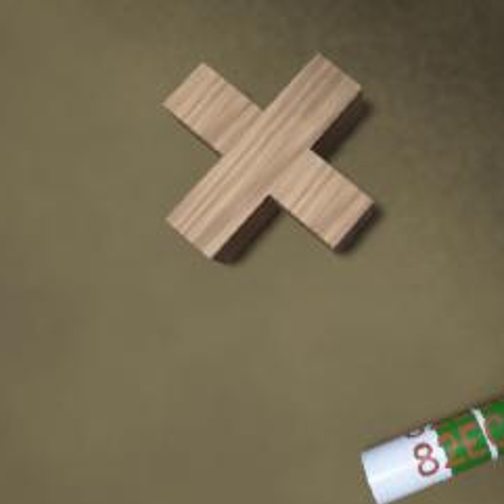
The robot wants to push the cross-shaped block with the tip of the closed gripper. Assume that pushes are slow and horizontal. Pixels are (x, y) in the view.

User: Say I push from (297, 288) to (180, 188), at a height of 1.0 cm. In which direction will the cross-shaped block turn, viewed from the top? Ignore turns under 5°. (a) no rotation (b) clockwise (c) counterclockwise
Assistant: b
